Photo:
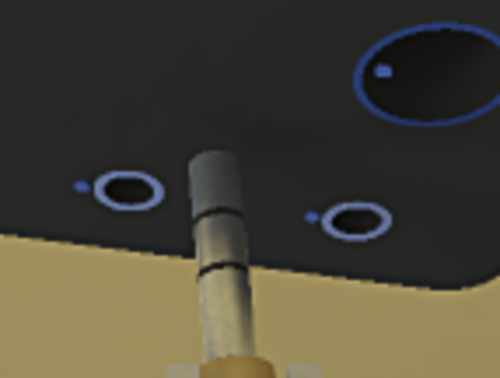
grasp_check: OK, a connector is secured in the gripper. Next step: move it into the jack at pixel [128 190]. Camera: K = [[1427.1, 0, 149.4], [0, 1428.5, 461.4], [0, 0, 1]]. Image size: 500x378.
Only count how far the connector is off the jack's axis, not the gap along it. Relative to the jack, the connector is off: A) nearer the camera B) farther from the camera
A

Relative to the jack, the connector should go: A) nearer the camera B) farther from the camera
B

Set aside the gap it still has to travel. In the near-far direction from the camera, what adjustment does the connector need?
Move it farther from the camera.

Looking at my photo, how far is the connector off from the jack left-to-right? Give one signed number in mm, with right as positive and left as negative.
+10.9 mm

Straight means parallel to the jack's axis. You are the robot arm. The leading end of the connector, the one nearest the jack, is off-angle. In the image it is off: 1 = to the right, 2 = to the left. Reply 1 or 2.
2

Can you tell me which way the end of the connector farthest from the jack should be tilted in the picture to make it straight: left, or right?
Left

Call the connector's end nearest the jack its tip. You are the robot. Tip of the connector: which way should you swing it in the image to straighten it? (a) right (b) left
a
